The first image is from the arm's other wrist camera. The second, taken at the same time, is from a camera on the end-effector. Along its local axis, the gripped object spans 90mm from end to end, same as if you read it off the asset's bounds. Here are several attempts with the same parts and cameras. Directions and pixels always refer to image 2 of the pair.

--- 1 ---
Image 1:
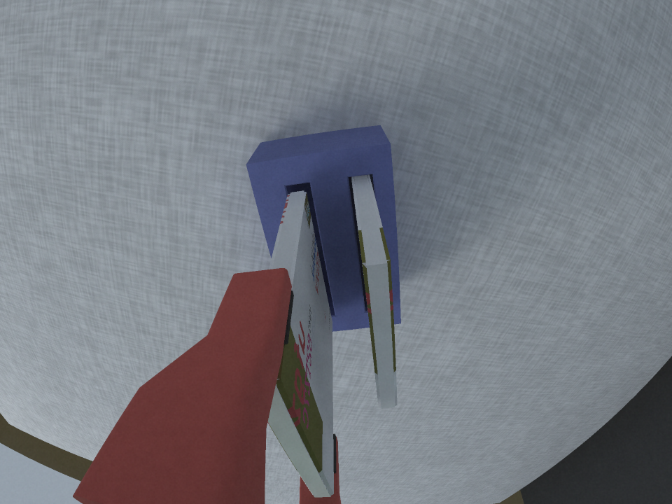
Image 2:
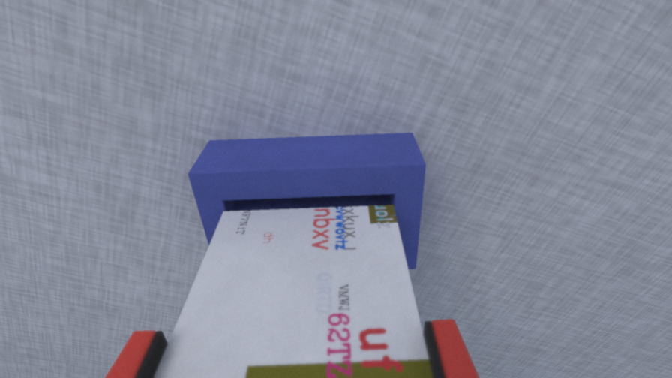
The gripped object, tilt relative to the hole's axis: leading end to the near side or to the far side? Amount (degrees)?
0°
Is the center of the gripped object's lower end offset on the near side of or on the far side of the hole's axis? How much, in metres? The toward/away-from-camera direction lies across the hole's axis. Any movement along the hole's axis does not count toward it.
0.0000 m
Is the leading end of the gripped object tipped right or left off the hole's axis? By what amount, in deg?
0°
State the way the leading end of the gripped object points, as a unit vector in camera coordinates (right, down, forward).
[-0.02, -0.55, 0.84]

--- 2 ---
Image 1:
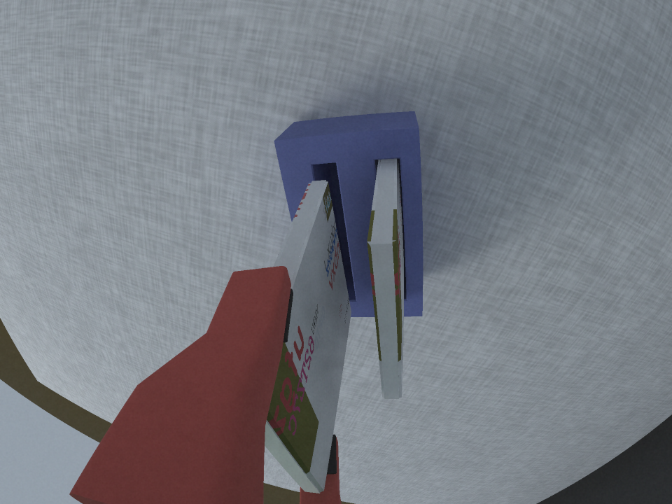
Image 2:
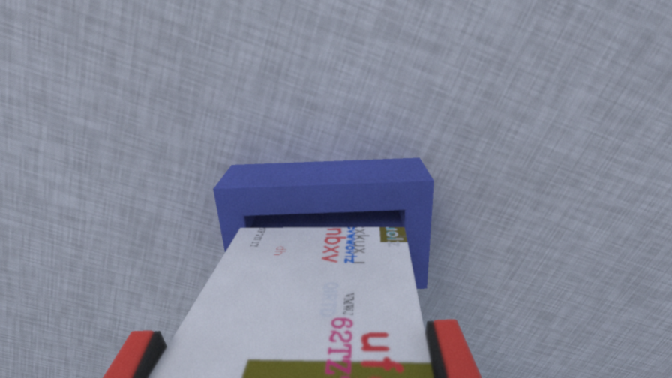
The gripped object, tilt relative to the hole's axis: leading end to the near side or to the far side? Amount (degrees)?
Near side, 1°
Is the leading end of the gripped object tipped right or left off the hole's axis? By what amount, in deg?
Right, 4°
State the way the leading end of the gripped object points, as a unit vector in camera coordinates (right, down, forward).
[0.05, -0.41, 0.91]

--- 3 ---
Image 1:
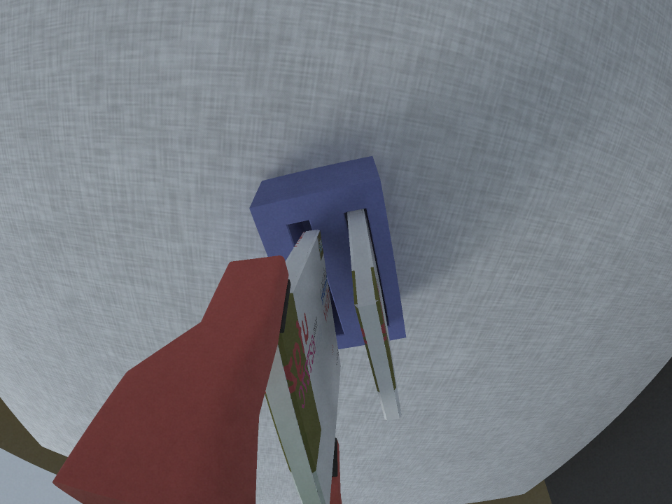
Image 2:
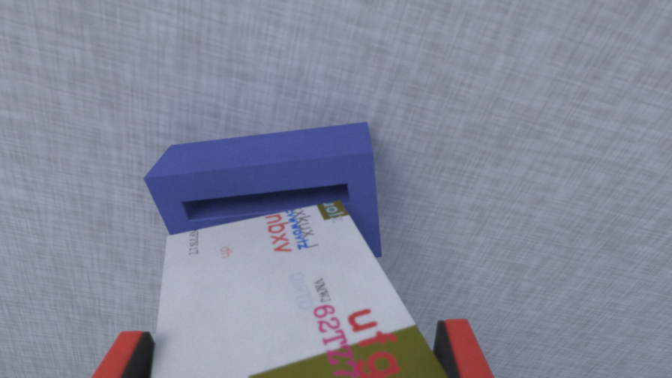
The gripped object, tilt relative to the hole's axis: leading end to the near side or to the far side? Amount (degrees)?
Far side, 7°
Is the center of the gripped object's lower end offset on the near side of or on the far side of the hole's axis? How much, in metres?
Far side, 0.0027 m
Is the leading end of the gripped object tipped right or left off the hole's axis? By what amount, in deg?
Left, 16°
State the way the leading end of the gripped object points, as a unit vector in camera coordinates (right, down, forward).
[-0.31, -0.49, 0.81]

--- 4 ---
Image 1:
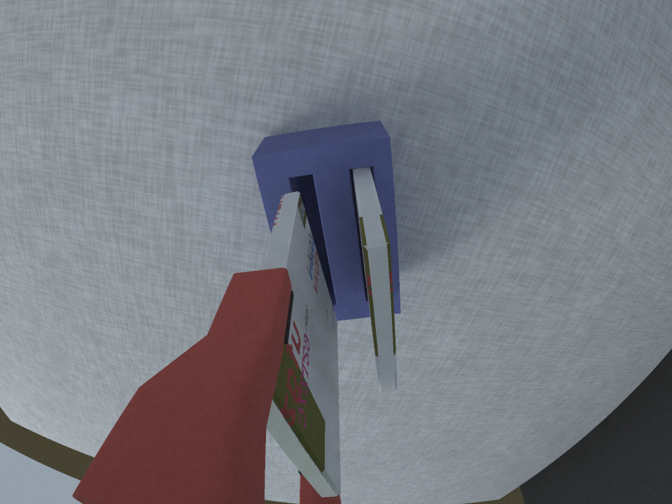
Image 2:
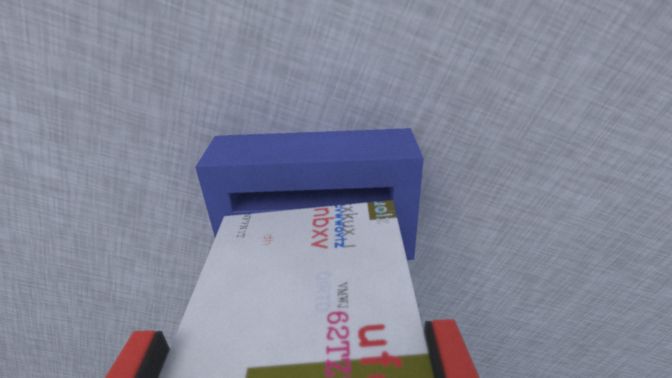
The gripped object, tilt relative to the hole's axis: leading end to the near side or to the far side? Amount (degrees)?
0°
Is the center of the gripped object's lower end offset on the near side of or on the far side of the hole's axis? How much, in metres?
Near side, 0.0008 m
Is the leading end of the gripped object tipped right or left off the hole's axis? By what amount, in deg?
0°
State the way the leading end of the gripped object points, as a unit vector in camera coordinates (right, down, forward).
[-0.02, -0.55, 0.84]

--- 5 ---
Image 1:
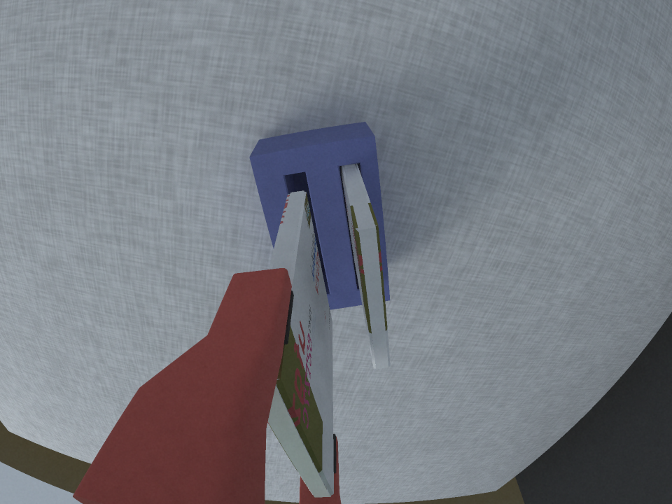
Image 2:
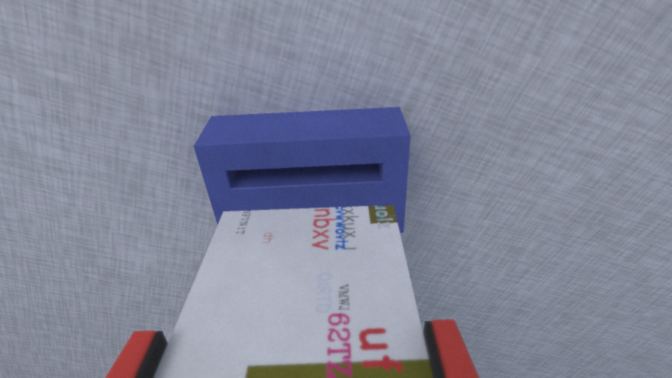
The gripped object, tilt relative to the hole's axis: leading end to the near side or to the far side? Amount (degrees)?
Far side, 3°
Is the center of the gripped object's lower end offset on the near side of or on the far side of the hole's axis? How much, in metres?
Far side, 0.0018 m
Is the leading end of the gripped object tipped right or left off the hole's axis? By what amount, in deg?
Right, 1°
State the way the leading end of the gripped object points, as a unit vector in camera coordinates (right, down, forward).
[-0.02, -0.55, 0.84]

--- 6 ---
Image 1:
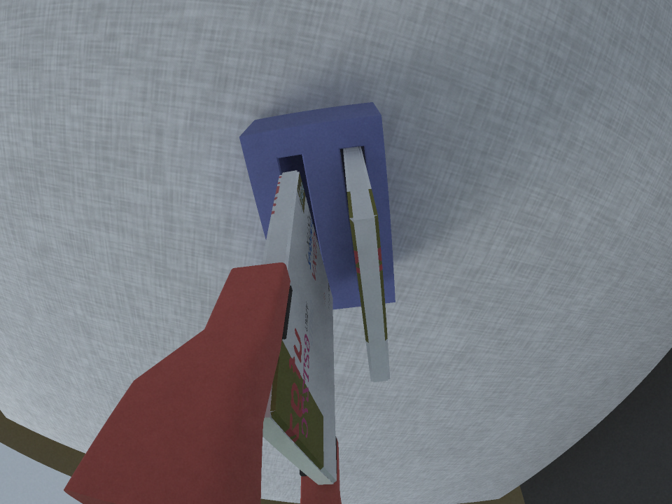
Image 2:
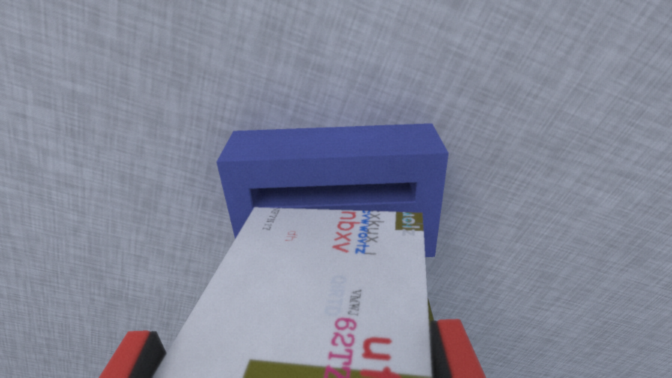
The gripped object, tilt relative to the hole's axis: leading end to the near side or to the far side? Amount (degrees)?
0°
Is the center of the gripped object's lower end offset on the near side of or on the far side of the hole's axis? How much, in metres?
Far side, 0.0026 m
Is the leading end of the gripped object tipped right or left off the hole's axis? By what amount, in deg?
Right, 9°
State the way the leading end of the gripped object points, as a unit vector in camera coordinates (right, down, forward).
[0.14, -0.53, 0.83]
